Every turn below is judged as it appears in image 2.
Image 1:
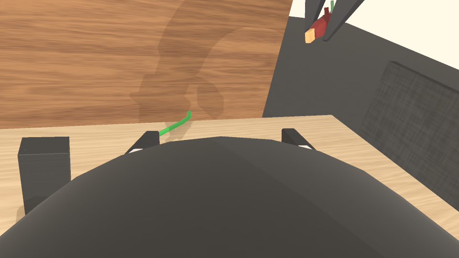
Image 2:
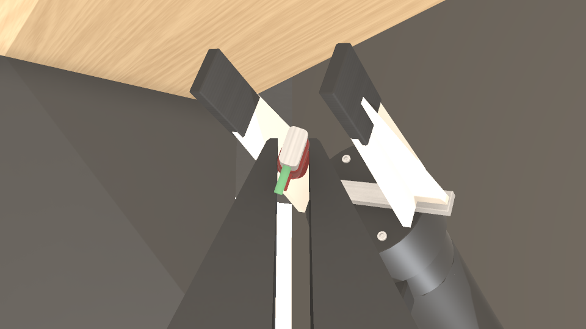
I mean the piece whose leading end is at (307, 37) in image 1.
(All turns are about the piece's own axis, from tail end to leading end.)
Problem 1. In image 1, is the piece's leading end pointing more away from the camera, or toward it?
Toward
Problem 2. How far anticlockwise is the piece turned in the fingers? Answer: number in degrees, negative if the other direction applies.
-19
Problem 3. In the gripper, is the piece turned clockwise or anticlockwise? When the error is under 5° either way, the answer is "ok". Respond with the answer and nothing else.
Clockwise
